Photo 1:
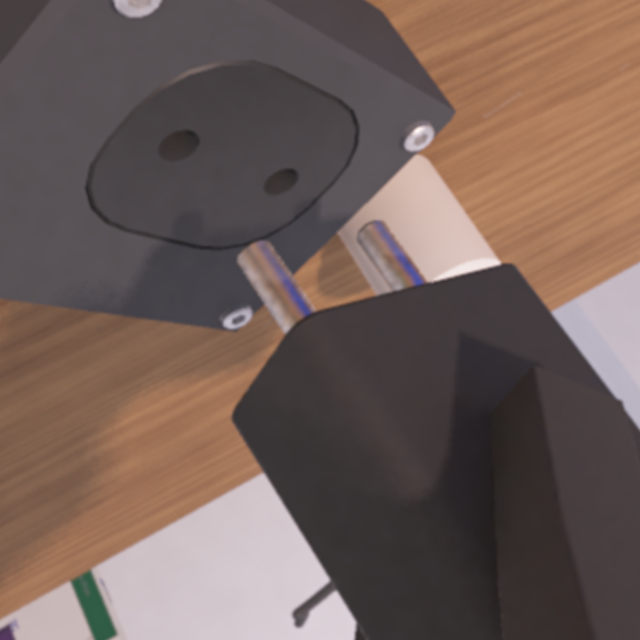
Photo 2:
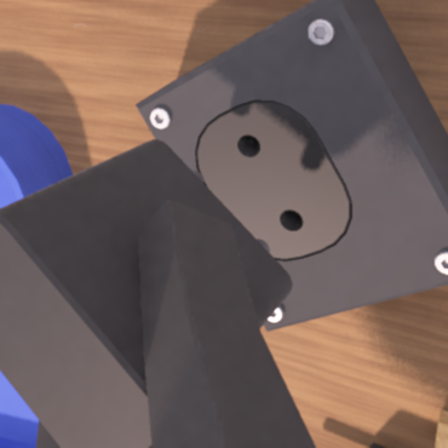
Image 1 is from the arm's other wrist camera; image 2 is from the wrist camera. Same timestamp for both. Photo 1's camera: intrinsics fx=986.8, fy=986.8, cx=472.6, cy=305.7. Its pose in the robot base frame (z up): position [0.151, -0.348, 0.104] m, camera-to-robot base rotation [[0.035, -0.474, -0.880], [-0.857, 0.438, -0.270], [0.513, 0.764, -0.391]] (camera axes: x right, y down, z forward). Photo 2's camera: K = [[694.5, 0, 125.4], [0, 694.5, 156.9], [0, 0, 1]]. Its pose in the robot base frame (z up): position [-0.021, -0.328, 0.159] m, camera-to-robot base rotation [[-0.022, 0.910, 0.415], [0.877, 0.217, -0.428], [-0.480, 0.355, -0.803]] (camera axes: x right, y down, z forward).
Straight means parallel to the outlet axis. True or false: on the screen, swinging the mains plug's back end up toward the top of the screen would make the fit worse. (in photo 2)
True
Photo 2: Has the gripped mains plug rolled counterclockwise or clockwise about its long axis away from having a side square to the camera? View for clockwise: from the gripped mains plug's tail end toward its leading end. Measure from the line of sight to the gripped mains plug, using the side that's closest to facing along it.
Counterclockwise
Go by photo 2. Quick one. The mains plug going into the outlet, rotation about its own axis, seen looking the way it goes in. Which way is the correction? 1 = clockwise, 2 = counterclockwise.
1
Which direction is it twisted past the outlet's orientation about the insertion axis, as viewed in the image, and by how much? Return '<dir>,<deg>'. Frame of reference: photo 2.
counterclockwise,20
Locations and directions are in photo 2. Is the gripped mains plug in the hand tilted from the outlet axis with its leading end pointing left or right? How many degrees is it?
Right, 4°
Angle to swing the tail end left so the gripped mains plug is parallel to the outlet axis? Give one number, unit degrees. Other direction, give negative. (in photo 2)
-4
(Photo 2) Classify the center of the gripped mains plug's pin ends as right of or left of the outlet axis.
Left
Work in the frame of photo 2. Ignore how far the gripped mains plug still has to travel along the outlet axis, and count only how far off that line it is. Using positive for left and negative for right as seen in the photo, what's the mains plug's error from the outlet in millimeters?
+3.8 mm
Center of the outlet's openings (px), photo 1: (233, 165)
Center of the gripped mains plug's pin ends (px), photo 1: (313, 238)
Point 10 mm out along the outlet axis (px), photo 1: (266, 221)
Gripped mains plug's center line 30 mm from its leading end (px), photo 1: (450, 435)
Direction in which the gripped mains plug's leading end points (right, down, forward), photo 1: [-0.57, -0.77, 0.29]
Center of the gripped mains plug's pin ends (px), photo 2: (227, 213)
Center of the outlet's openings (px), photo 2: (270, 183)
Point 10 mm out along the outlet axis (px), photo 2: (255, 202)
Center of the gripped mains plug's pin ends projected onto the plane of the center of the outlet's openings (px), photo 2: (253, 183)
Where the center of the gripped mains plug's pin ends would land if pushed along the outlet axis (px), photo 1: (259, 148)
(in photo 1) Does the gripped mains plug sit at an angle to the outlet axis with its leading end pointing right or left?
Left
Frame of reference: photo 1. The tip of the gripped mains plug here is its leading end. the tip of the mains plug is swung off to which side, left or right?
left
